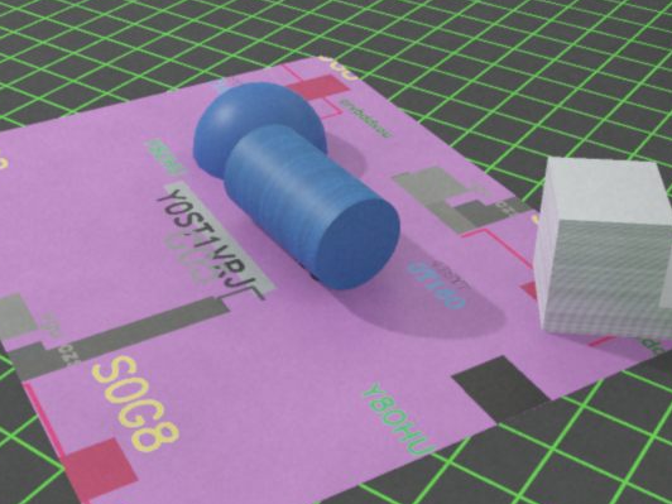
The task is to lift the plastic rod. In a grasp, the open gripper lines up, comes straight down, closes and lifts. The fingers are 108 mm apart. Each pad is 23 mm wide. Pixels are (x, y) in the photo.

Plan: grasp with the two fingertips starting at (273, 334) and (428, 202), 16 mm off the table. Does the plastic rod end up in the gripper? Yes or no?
No
